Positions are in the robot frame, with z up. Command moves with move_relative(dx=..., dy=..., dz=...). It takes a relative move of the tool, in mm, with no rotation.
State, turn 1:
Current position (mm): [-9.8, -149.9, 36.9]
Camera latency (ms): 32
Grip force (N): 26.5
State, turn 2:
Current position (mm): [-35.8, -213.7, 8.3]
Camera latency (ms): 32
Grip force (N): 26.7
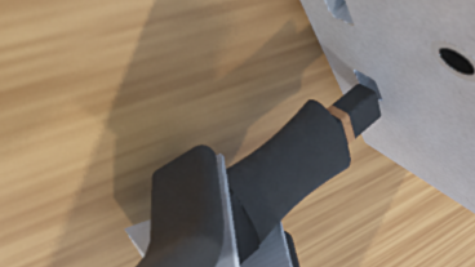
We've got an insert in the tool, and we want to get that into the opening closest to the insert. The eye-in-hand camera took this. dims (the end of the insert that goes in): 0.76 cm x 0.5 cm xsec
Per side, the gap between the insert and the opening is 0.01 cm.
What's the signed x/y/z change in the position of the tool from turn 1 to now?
[-26.0, -63.8, -28.6]
